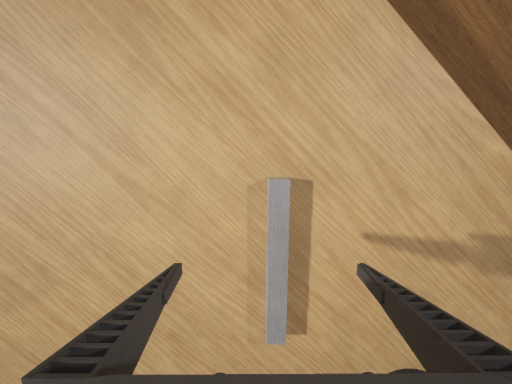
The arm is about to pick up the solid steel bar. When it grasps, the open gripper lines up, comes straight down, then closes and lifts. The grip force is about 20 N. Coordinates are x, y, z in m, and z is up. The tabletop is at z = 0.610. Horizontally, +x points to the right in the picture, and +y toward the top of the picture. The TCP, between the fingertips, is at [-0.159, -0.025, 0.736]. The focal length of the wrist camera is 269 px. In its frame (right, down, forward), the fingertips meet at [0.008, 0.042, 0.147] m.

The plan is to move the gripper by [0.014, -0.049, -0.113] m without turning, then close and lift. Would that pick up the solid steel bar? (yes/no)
yes

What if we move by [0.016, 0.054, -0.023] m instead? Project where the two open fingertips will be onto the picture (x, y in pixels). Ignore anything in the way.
[214, 165] and [374, 166]

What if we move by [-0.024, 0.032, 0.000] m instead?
[132, 211] and [314, 212]
